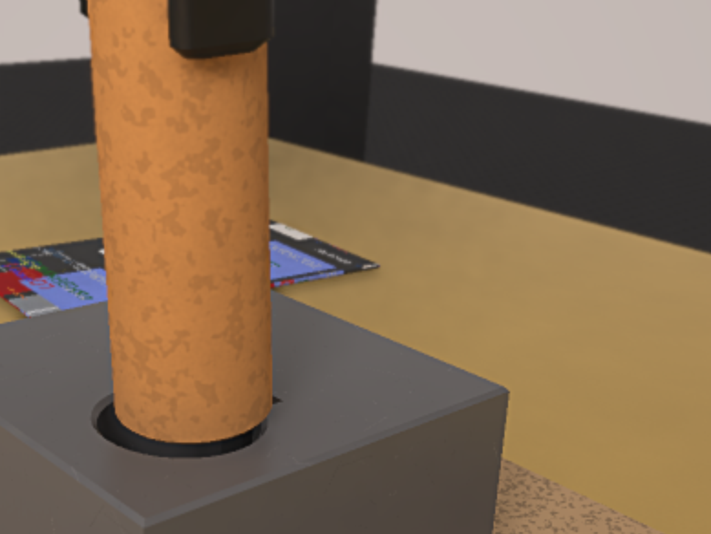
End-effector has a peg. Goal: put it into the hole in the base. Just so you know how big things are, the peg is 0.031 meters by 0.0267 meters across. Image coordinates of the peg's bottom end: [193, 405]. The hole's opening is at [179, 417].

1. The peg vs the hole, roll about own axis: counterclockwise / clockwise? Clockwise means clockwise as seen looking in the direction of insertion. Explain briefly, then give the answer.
Across its lower end, its midline runs from [137, 385] to [254, 426]
Matched to the hole, that would run from [149, 379] to [242, 432]
So it's rolled about 13° counterclockwise
Final answer: Counterclockwise
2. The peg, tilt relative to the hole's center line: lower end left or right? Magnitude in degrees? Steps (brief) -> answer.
Lower end at [193, 405]
50 mm back along its center line: [181, 118]
If it were straight, that would be at [207, 113]
The difference has a component of 25.0 px left
At about 6.39 px/mm, that's 25.0 / 6.39 = 3.9 mm
Its top leans asin(3.9 / 50) = 4° that way, so its lower end points right
Final answer: 4° right
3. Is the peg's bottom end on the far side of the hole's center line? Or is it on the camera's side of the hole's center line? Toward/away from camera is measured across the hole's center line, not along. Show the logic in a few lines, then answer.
Lower end at [193, 405], hole at [179, 417]
Gap along the axis ≈ 1.8 mm
Pushed straight in, it lands at [193, 414]
Its miss has a component of 3.1 px away from the camera
Scale that way ≈ 2.54 px/mm
Offset = 3.1 / 2.54 = 1.2 mm
Final answer: Far side
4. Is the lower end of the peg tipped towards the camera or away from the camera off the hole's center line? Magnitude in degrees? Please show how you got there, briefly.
Lower end at [193, 405]
50 mm back along its center line: [181, 118]
If it were straight, that would be at [207, 113]
The difference has a component of 4.2 px towards the camera
At about 1.19 px/mm, that's 4.2 / 1.19 = 3.5 mm
Its top leans asin(3.5 / 50) = 4° that way, so its lower end points away from the camera
Final answer: 4° away
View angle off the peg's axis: 61°
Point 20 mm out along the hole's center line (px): [184, 305]
